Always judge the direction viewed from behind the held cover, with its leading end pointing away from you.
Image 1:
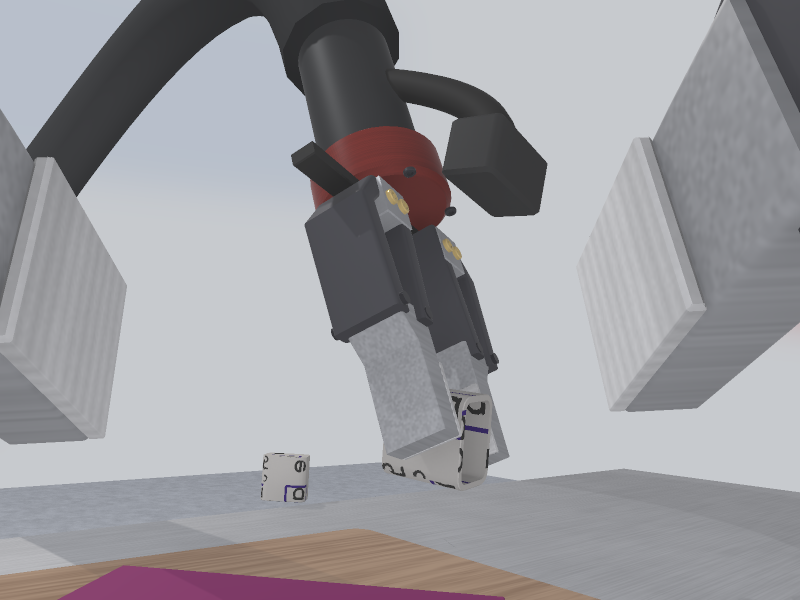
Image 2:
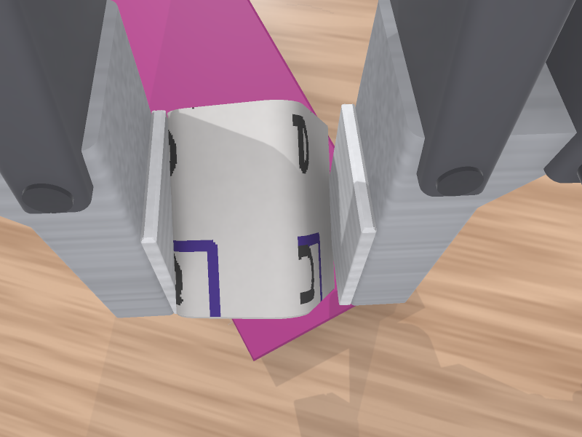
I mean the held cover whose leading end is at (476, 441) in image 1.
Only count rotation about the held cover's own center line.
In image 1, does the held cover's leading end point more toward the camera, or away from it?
Toward

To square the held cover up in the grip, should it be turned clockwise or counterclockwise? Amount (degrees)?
17° counterclockwise
